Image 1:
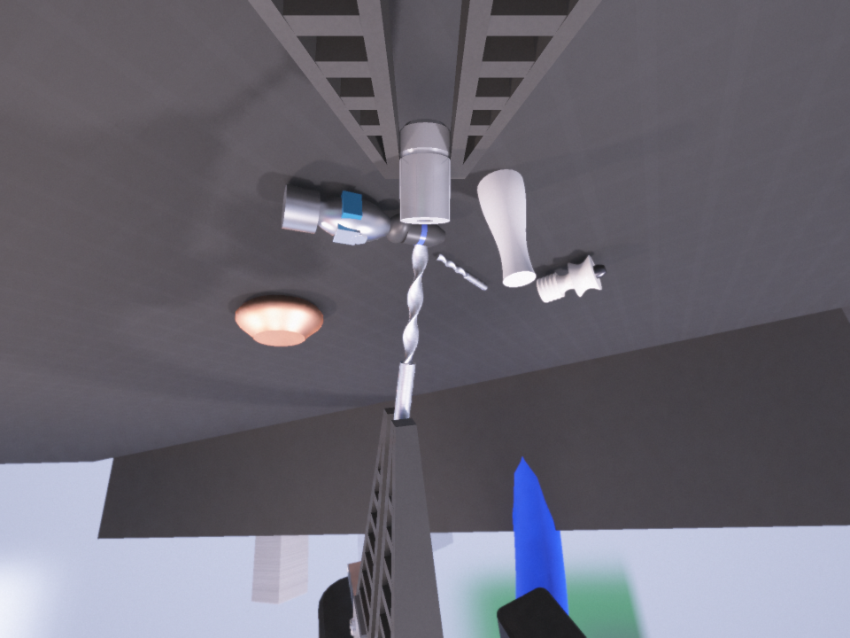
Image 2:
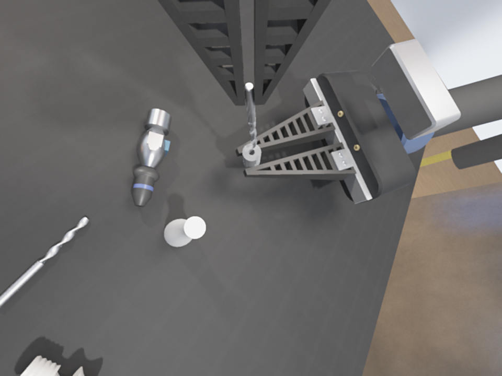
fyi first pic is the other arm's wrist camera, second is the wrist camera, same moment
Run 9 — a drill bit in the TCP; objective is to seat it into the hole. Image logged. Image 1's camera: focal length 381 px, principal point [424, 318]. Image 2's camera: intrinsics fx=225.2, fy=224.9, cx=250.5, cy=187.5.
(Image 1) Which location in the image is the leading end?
[421, 245]

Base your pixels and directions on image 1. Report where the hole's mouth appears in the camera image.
[425, 220]

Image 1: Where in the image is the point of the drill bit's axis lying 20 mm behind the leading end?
[412, 319]

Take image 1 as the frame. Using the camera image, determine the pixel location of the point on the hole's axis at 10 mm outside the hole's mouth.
[425, 258]

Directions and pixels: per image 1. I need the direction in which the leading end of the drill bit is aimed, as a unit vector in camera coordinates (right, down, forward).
[0.12, -0.98, -0.14]

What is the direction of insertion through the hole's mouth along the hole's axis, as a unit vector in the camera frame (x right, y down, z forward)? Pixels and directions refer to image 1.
[0.00, -0.99, -0.12]

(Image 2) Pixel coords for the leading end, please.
[254, 146]

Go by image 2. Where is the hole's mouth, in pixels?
[251, 152]

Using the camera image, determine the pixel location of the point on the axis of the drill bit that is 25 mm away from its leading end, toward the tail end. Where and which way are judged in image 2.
[252, 126]

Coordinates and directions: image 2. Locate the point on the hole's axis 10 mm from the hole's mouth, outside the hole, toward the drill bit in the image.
[251, 147]

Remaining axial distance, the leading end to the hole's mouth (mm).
7 mm

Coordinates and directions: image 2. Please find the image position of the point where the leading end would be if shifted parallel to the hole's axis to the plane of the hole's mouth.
[253, 150]

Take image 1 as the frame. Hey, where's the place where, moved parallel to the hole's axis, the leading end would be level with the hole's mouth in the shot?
[421, 219]

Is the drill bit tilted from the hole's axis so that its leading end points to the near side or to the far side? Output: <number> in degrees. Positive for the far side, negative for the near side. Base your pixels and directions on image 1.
-1

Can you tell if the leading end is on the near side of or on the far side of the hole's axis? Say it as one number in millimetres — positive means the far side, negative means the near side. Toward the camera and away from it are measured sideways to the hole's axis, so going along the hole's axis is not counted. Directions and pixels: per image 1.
-2

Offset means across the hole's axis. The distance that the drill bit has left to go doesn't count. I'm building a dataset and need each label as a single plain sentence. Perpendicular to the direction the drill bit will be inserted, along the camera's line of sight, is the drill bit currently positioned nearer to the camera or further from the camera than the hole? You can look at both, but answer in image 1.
It is positioned nearer to the camera.

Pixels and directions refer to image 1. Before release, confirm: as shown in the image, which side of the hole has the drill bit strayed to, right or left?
Left

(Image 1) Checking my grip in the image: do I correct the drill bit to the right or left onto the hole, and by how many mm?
Right, 1 mm

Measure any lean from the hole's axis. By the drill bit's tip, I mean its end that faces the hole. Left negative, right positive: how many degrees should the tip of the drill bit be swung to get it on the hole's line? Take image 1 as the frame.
-7°

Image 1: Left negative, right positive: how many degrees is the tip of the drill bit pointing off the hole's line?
7°
